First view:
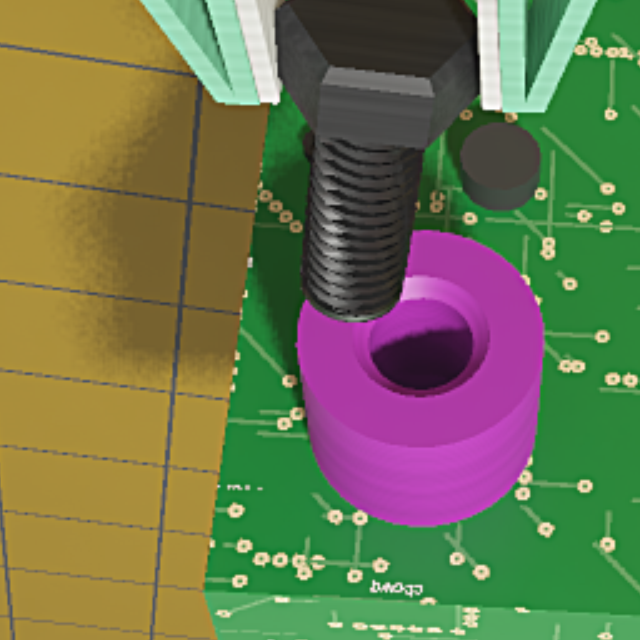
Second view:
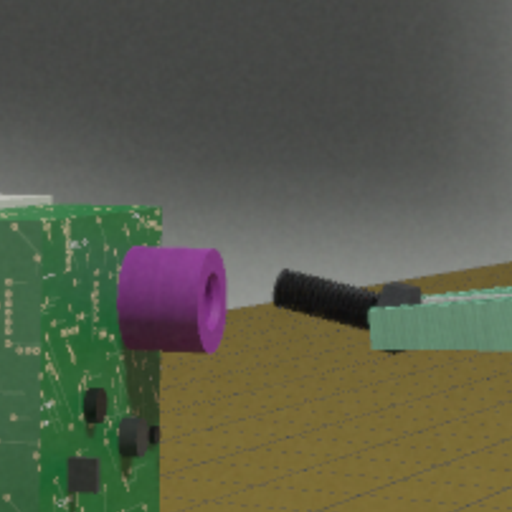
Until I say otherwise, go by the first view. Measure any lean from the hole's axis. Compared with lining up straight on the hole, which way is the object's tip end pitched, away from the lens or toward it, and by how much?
Toward the lens, 11°
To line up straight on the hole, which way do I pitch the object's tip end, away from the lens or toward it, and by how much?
Away from the lens, 11°
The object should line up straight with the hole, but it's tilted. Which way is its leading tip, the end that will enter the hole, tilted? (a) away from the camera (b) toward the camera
b
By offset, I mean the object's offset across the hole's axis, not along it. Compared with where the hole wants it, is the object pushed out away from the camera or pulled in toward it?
Pulled in
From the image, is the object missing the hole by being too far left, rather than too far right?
Yes
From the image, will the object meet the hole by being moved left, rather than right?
No
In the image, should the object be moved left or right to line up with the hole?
Right
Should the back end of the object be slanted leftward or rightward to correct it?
It should be slanted leftward.
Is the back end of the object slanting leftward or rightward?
It slants rightward.
